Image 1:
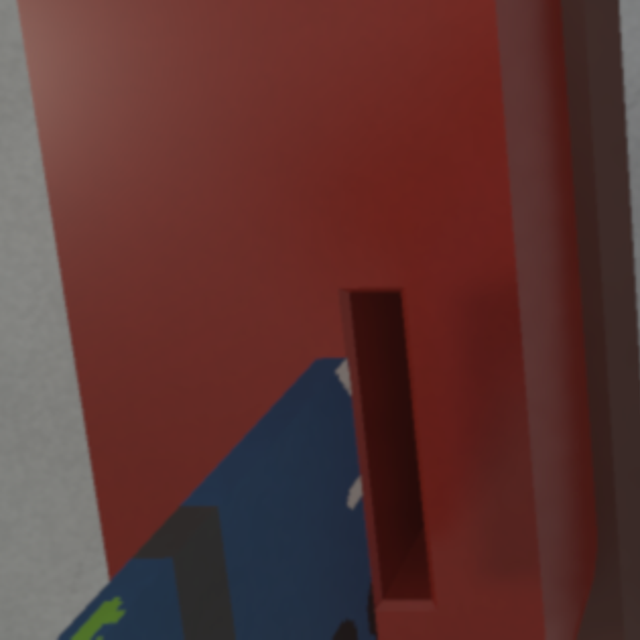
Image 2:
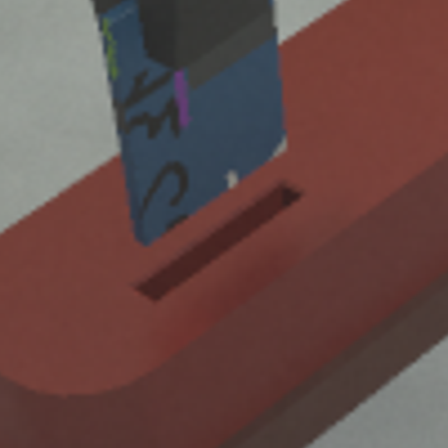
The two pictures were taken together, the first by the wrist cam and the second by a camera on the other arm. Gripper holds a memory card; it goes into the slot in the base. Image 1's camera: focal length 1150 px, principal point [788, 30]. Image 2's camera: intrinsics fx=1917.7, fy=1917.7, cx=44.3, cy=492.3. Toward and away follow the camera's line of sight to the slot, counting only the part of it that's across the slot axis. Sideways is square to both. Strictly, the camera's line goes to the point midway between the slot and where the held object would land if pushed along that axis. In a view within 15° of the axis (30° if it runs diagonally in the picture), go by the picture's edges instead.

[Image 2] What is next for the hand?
It's lined up and straight, so slide it straight in.
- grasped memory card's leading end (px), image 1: [351, 516]
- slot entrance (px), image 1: [389, 454]
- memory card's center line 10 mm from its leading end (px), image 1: [285, 614]
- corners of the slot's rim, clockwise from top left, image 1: [346, 295], [398, 294], [429, 604], [380, 605]
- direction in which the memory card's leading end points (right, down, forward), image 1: [0.03, -0.19, 0.98]
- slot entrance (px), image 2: [219, 238]
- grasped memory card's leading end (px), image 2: [212, 194]
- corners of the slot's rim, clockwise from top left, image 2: [133, 285], [281, 180], [303, 192], [155, 299]
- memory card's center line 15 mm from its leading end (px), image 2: [199, 94]
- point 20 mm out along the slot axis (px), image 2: [204, 109]
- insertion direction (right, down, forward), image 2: [0.16, 0.67, 0.73]
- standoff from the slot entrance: 7.3 mm
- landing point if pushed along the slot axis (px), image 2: [217, 239]
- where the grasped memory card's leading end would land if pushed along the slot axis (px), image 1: [389, 458]
